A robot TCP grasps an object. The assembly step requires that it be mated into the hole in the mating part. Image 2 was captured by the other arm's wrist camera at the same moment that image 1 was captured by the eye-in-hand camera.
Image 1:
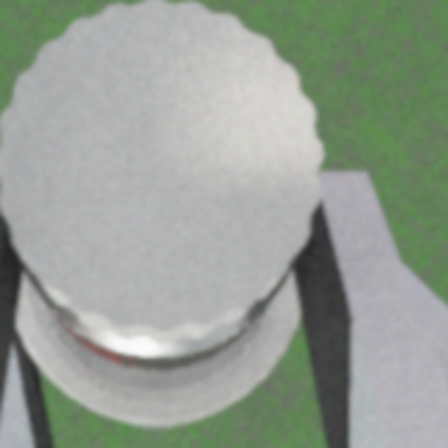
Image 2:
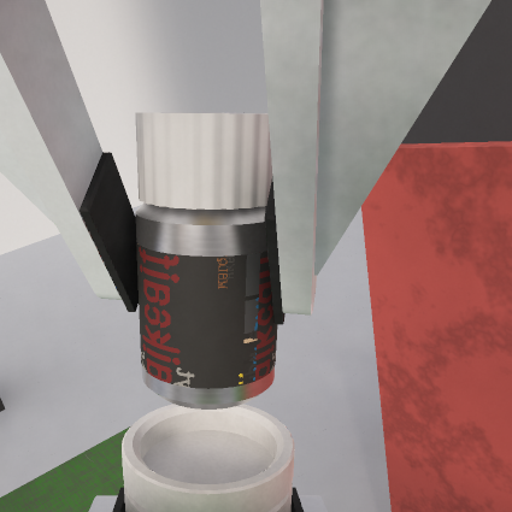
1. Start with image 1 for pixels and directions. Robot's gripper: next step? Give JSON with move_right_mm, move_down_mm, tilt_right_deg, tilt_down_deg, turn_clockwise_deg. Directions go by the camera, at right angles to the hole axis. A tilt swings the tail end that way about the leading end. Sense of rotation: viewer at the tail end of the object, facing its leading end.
{"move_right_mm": 0.0, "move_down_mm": 0.0, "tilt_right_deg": 0, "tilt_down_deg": 0, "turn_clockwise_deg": 0}
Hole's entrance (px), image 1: x=156, y=258
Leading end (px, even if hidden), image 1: x=156, y=244
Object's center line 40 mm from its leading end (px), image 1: x=158, y=165
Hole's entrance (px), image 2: x=208, y=439
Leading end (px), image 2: x=208, y=383
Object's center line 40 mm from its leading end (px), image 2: x=210, y=136
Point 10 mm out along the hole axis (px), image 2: x=208, y=389
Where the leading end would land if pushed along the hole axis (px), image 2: x=208, y=439
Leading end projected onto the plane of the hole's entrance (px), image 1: x=156, y=258
